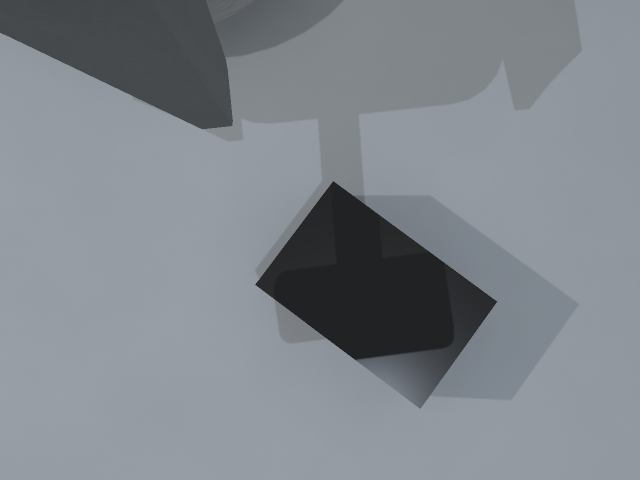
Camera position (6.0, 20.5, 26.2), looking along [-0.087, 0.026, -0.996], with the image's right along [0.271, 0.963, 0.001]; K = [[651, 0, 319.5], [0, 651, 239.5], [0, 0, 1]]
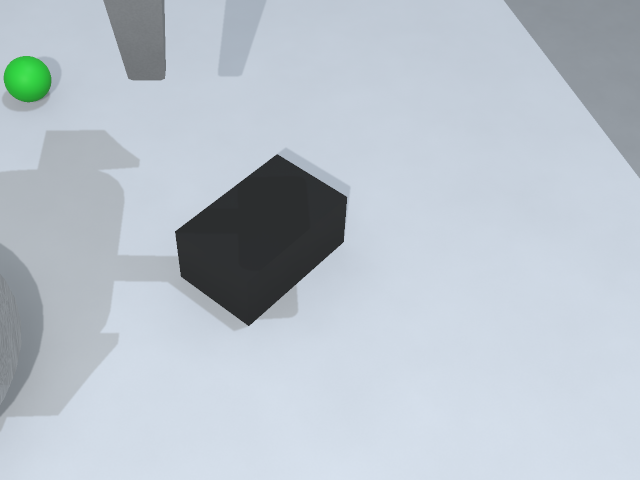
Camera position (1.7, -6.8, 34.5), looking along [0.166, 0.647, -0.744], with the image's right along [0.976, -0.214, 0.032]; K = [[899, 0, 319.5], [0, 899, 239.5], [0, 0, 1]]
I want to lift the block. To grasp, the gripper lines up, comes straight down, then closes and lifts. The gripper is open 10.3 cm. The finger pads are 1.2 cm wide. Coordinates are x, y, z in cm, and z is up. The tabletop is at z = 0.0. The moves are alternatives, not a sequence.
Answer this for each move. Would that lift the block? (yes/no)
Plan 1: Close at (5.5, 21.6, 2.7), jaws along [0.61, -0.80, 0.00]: yes
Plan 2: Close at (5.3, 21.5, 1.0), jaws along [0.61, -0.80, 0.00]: yes
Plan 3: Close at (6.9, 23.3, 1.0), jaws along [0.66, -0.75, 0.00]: yes
